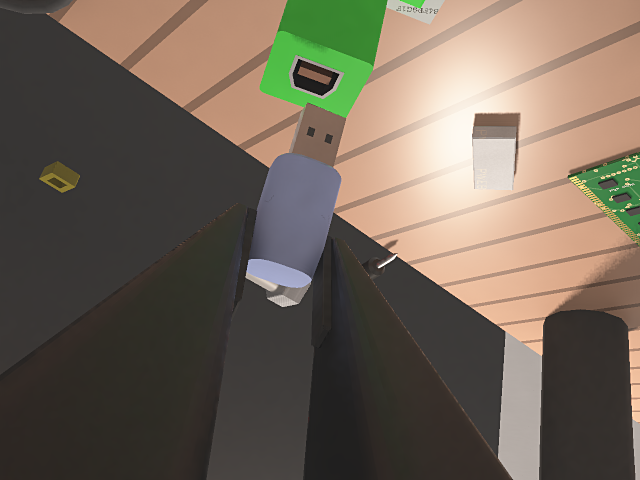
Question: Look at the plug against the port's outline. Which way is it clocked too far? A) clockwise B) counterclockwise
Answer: A
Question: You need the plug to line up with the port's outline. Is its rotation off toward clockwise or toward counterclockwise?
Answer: It's off toward clockwise.
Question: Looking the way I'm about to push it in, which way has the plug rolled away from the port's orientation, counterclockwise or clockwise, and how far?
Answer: Clockwise, 3°.
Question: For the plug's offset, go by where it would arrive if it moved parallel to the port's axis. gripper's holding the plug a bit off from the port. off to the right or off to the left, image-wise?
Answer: to the right
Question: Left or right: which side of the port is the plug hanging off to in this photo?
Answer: right
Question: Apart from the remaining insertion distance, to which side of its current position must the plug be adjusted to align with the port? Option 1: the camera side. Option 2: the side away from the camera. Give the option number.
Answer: 1
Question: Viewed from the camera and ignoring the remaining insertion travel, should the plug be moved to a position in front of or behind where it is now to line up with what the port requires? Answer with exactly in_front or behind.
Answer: in_front
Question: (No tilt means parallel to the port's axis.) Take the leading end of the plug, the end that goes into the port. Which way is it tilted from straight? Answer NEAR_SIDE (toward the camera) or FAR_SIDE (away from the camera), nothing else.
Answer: NEAR_SIDE
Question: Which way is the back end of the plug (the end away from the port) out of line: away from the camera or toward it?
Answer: Away from the camera
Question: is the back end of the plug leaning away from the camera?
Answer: yes
